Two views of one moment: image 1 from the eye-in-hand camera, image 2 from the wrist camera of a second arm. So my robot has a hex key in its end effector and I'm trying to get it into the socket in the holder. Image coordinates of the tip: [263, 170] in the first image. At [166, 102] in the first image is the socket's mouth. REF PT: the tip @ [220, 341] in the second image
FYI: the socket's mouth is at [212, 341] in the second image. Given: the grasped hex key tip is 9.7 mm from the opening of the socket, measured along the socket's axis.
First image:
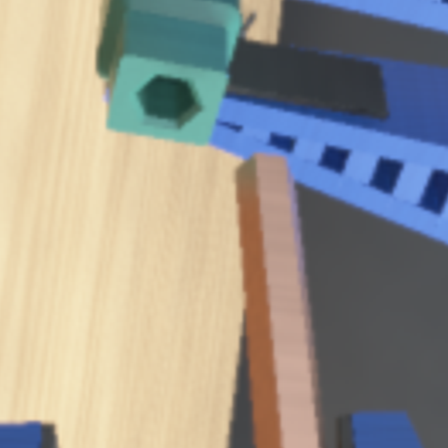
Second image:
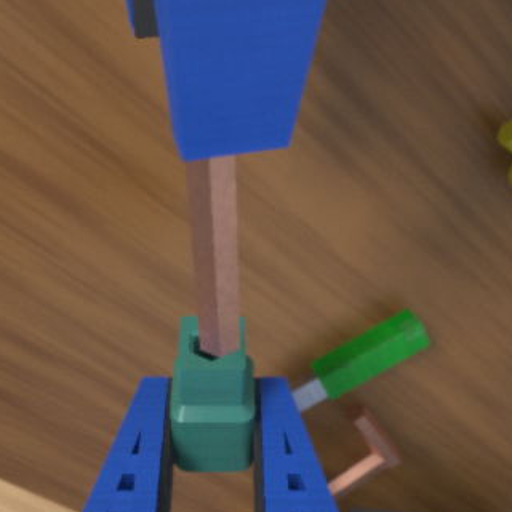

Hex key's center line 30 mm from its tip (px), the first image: [288, 424]
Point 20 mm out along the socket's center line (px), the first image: [162, 240]
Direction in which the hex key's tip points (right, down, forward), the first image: [-0.05, -0.66, 0.75]
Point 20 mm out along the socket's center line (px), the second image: [209, 232]
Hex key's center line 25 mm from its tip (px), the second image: [211, 181]
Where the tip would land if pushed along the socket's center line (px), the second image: [220, 392]
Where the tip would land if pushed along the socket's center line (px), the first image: [260, 107]
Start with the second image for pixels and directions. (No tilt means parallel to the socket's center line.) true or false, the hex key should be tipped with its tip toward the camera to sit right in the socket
true
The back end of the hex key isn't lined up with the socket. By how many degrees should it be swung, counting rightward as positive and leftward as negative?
+1.6°
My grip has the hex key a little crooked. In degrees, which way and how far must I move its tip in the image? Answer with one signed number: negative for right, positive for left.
1.6°
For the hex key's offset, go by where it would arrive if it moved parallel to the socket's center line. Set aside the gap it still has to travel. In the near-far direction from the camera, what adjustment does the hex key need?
Move it farther from the camera.
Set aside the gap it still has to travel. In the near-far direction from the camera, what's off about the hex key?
It's too near the camera.
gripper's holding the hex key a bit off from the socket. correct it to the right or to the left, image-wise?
to the left
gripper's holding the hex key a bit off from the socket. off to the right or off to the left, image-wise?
to the right
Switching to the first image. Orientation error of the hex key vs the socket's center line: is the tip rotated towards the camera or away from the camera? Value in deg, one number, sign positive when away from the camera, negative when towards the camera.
-2.1
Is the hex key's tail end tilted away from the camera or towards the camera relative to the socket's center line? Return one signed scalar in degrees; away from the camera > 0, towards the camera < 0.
+2.1
